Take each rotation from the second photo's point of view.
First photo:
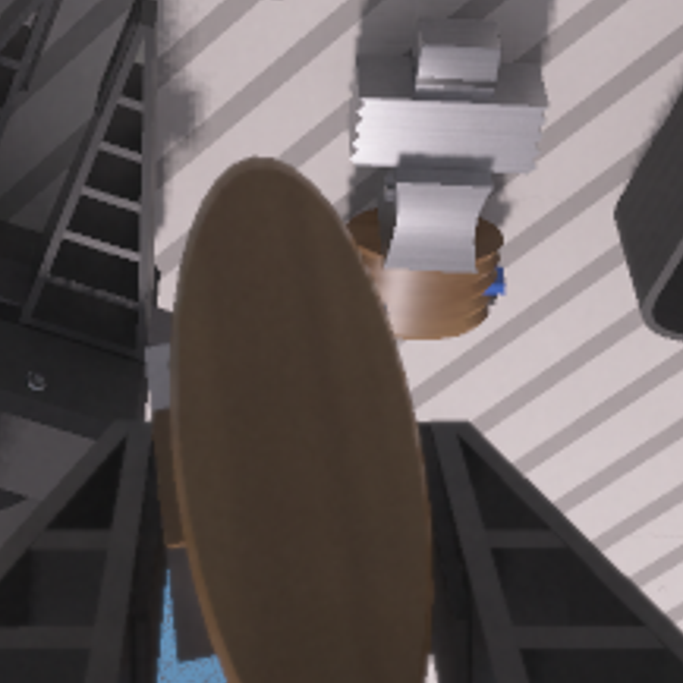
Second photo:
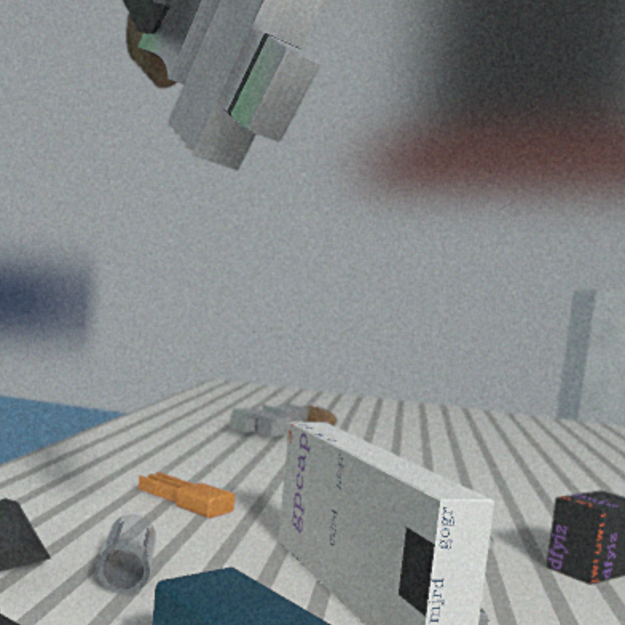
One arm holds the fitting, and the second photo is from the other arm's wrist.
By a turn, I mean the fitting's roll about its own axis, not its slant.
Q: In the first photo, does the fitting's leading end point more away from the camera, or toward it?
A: Away
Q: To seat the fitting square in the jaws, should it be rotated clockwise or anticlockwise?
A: Anticlockwise
